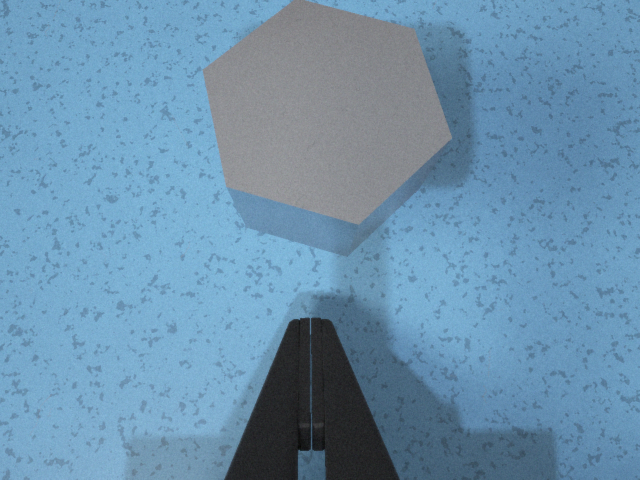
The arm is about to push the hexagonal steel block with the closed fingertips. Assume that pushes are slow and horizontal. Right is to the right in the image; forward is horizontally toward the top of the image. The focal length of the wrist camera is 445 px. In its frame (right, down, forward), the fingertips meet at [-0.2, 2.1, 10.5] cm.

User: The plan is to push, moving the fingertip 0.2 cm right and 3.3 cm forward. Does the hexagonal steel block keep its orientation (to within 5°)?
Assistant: Yes.

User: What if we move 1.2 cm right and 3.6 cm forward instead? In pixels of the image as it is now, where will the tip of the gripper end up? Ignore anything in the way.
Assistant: [359, 186]
